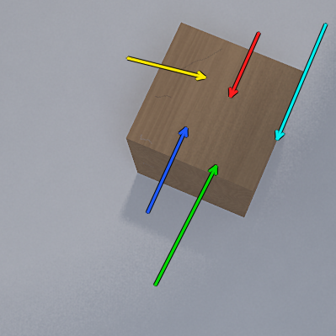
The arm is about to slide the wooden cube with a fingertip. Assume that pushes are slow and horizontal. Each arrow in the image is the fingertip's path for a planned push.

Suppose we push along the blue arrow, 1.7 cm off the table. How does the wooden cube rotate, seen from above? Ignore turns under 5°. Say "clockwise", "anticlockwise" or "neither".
clockwise
